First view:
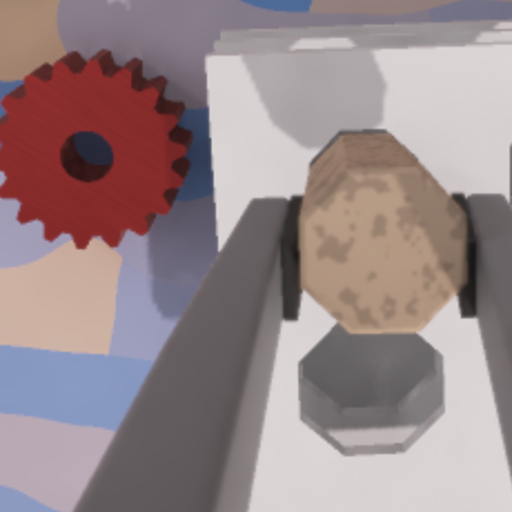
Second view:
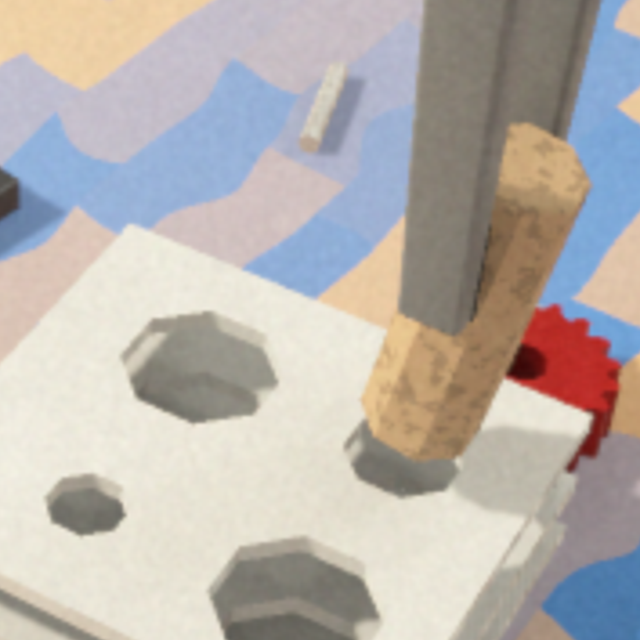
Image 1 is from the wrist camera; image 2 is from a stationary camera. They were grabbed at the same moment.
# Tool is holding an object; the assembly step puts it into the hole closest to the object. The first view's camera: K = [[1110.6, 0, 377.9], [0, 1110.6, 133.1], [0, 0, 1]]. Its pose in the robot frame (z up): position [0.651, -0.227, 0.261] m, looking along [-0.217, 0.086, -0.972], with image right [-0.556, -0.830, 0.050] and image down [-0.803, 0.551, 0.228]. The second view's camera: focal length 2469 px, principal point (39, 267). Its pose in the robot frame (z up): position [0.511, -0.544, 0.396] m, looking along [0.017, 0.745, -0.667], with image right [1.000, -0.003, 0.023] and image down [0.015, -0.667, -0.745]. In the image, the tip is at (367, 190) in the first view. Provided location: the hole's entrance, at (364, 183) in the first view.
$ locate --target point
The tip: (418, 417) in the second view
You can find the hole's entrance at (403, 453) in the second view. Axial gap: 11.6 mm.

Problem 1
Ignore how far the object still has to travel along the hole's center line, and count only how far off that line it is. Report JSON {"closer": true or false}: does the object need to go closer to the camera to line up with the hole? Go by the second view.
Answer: {"closer": false}
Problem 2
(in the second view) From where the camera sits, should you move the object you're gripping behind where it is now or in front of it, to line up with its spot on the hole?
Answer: Behind
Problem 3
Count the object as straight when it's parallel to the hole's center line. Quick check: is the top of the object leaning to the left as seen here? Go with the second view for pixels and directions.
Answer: No.
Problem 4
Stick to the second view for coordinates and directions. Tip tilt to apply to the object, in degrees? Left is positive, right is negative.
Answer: -8.9°
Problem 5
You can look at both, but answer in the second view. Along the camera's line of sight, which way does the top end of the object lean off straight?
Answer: Toward the camera
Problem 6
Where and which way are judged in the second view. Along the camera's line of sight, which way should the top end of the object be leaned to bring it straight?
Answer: Away from the camera
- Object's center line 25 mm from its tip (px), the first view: (371, 206)
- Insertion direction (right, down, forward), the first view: [-0.05, -0.23, 0.97]
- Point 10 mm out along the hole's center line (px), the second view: (409, 418)
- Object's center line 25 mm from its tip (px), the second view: (454, 334)
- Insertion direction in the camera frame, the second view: [-0.02, 0.74, 0.67]
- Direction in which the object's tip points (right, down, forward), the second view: [-0.16, 0.68, 0.72]
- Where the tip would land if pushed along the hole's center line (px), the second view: (411, 457)
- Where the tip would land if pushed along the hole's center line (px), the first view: (364, 174)
